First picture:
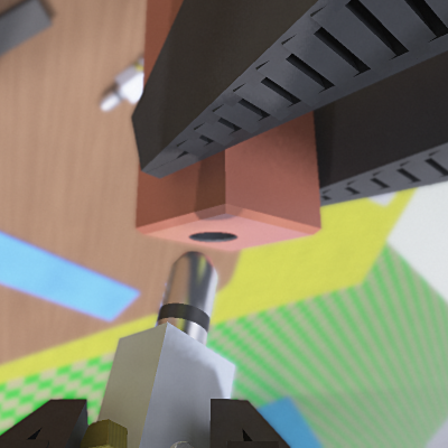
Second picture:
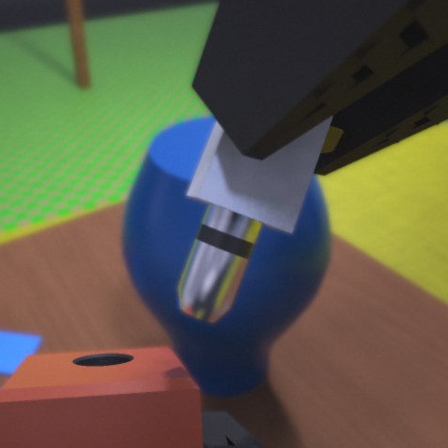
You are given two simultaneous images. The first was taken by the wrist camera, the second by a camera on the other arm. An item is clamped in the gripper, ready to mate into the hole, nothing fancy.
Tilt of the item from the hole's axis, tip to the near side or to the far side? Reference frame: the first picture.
Far side
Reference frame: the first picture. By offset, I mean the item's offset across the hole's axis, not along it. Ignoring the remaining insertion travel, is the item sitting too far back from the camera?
No.
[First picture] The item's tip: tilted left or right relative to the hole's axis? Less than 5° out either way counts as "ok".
Right
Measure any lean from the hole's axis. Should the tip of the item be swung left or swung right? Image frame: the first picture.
It should be swung left.
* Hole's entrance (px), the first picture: (213, 237)
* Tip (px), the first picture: (196, 260)
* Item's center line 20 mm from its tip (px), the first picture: (165, 404)
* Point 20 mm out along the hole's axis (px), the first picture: (213, 365)
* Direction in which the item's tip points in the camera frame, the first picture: [0.18, -0.68, 0.71]
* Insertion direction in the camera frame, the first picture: [0.00, -0.91, 0.41]
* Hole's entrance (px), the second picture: (103, 359)
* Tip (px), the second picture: (197, 314)
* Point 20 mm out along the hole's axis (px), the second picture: (100, 214)
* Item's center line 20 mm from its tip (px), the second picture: (253, 164)
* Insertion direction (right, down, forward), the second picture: [0.04, 0.99, -0.14]
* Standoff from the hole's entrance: 6.4 mm
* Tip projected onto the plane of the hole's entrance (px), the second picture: (199, 368)
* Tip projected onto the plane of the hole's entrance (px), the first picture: (196, 215)
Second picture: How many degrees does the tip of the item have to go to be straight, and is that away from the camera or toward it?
7°, toward the camera
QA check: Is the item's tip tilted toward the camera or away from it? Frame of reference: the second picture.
The tip is tilted 7° away from the camera.
